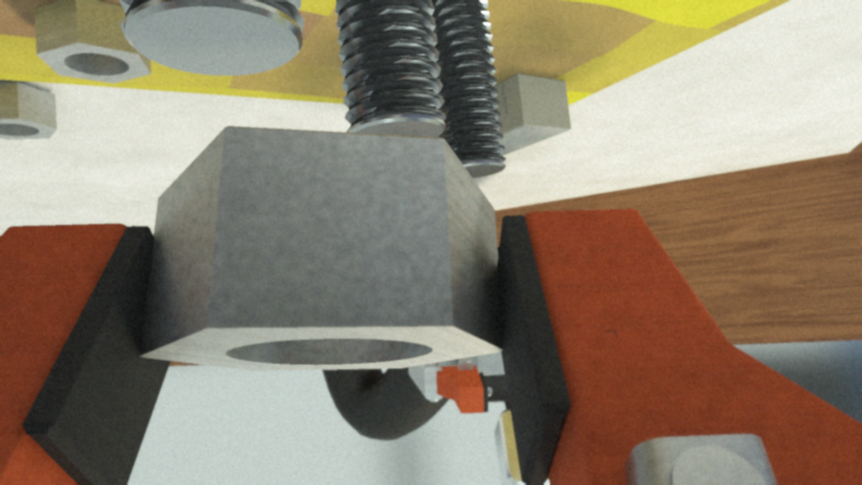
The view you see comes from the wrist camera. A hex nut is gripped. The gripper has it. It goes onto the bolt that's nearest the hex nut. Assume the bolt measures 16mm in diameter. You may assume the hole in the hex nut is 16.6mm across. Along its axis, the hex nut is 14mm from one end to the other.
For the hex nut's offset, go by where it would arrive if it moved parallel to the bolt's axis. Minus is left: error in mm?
9.1 mm
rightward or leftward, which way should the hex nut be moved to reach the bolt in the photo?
leftward
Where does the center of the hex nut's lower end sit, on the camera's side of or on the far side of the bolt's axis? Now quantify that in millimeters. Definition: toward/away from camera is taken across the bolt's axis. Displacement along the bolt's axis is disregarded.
Camera's side, 2.9 mm
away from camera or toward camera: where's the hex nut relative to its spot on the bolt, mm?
toward camera, 2.9 mm
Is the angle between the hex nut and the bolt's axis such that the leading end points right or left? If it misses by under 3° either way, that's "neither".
Right
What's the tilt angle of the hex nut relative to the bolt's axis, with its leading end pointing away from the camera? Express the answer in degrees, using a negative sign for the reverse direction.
12
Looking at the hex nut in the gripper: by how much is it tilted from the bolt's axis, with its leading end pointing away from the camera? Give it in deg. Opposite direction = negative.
12
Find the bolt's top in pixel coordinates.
(218, 45)
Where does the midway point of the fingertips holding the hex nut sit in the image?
(335, 264)
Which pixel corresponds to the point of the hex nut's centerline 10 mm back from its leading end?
(333, 310)
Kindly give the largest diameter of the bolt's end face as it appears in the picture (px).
168 px
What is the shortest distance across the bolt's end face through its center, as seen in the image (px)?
68 px
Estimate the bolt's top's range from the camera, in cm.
5.9 cm
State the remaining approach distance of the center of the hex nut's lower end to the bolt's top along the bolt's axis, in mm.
15.6 mm
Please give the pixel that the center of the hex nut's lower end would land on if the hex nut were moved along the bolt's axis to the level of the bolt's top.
(320, 33)
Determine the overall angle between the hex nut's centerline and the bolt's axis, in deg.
14°
